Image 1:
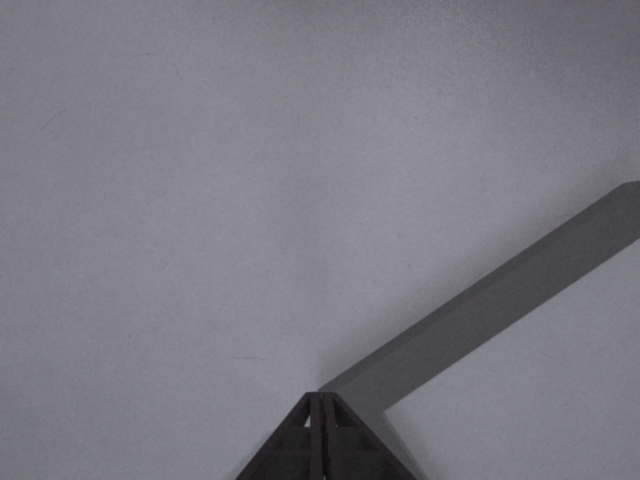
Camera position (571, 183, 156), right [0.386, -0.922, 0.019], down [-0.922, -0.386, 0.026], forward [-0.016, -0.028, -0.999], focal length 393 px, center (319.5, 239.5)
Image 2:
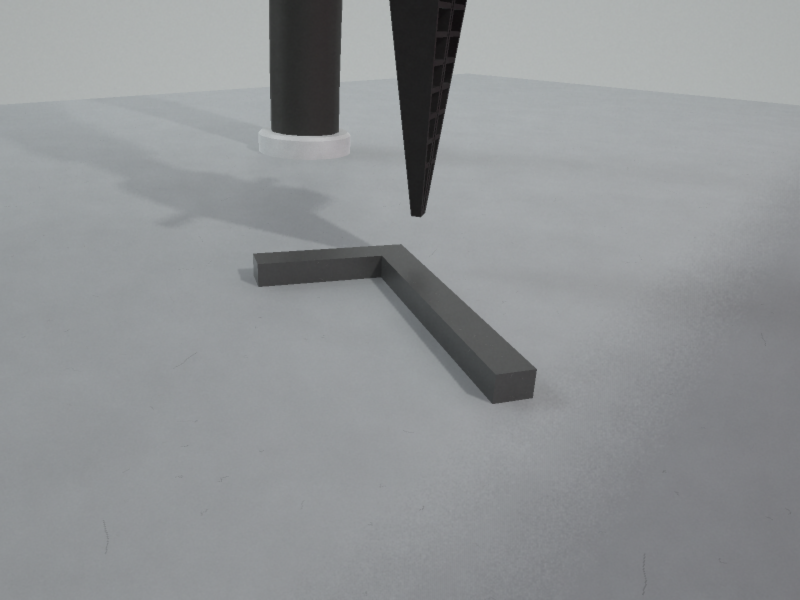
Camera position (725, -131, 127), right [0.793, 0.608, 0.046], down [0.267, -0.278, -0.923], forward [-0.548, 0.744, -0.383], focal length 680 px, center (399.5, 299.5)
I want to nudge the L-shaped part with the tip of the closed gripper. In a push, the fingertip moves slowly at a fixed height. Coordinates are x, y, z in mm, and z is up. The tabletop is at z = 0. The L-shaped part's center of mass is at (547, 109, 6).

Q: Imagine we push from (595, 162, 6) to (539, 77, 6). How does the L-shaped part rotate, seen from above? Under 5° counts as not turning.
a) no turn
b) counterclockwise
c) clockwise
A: c
